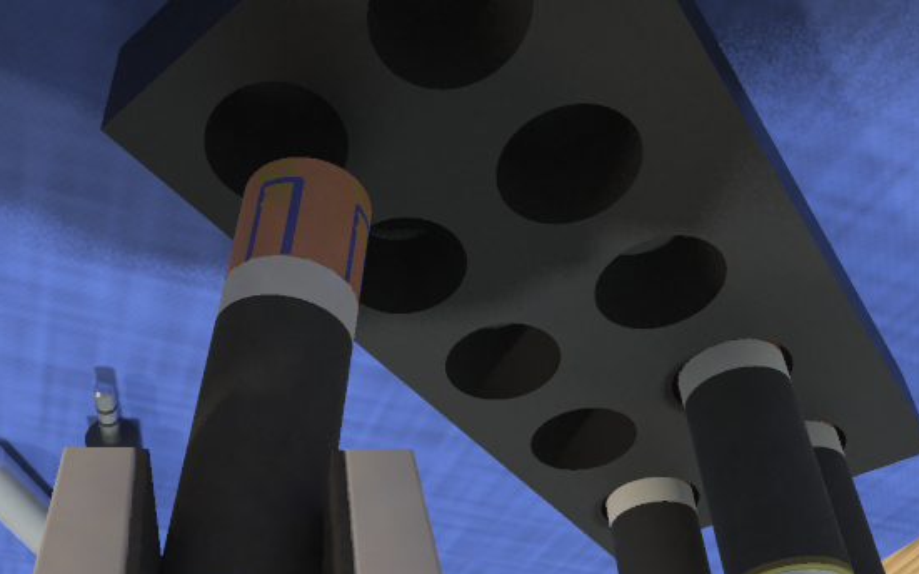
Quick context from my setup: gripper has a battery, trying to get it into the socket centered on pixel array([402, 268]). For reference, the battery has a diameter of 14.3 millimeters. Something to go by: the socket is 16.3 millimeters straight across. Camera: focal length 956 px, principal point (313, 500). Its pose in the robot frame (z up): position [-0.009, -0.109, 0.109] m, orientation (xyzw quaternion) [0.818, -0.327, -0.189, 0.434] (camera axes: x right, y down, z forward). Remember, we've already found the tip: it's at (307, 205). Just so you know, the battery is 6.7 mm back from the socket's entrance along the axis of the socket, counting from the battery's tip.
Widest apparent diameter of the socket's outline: 128 px
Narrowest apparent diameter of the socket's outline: 96 px
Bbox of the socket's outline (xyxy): [339, 217, 467, 313]
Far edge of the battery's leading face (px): (311, 250)
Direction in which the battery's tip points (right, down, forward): [0.13, -0.88, 0.46]
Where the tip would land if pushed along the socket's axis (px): (309, 166)
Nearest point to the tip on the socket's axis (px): (404, 306)

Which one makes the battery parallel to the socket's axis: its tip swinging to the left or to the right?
Left

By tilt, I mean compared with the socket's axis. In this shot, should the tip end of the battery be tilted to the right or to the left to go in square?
It should be tilted to the left.

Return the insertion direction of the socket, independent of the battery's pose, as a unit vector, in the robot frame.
[0.00, 0.00, -1.00]

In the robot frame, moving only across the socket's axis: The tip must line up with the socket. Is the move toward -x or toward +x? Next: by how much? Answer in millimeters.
-x, 2 mm

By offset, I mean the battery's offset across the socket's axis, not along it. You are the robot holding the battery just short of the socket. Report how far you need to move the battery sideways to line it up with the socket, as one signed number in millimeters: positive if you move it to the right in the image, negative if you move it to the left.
+11 mm

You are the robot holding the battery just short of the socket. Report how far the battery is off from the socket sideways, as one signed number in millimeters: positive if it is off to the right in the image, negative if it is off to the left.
-11 mm

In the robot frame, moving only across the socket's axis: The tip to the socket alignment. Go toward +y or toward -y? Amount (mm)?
-y, 19 mm

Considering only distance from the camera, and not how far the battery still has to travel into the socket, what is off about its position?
It is too close to the camera

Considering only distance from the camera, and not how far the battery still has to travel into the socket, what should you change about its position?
Move it farther from the camera

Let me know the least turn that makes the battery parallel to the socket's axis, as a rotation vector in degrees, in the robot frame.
[0, 9, 0]

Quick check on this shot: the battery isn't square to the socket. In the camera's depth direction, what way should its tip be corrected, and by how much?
Away from the camera, 6°

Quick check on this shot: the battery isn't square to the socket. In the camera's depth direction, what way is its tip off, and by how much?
Toward the camera, 6°
